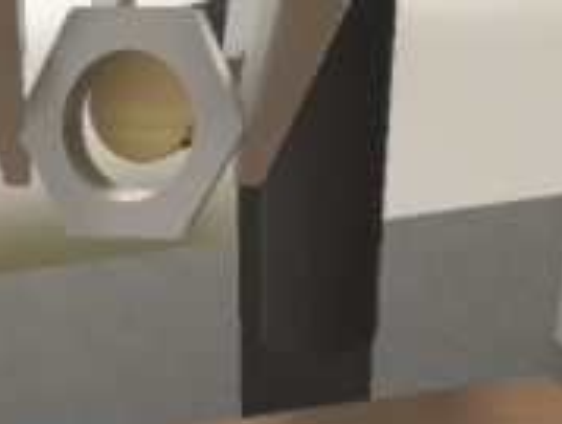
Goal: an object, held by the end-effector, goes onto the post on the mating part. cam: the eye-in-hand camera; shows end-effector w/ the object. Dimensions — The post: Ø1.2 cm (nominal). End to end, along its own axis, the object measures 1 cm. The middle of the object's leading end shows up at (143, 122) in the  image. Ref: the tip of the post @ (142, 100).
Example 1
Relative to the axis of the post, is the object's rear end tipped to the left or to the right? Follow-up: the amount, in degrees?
0.2° left
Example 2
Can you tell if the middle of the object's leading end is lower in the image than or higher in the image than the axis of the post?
lower
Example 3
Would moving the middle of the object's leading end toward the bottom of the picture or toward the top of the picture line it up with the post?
up
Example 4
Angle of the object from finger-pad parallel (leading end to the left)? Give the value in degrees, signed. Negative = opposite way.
-11.6
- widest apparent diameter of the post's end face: 129 px
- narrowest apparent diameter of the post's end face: 111 px
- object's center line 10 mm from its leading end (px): (127, 127)
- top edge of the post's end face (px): (144, 34)
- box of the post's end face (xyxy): [87, 34, 198, 163]
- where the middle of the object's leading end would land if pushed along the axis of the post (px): (144, 121)
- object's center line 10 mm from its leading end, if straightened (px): (127, 133)
